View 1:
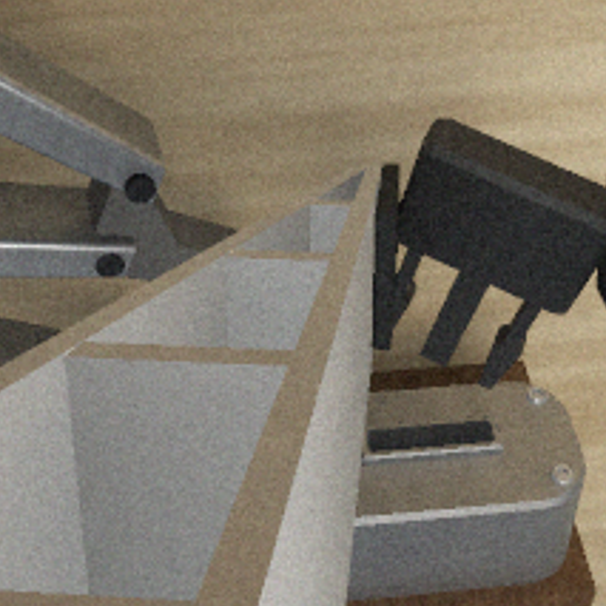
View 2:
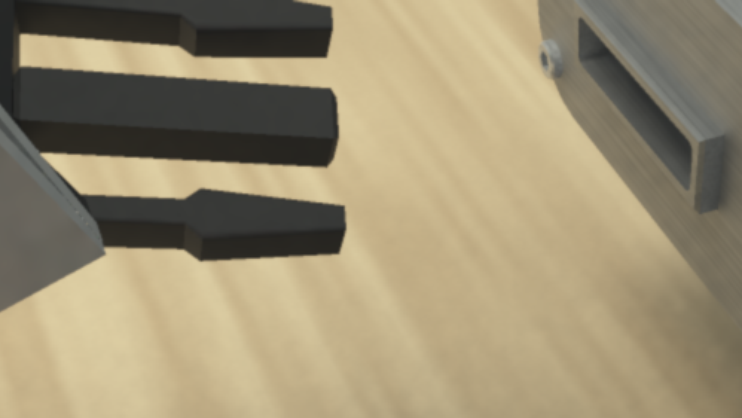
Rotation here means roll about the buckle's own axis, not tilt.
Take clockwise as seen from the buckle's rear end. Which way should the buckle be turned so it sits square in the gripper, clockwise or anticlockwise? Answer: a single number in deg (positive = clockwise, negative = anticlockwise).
-19
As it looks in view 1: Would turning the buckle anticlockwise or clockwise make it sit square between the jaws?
anticlockwise
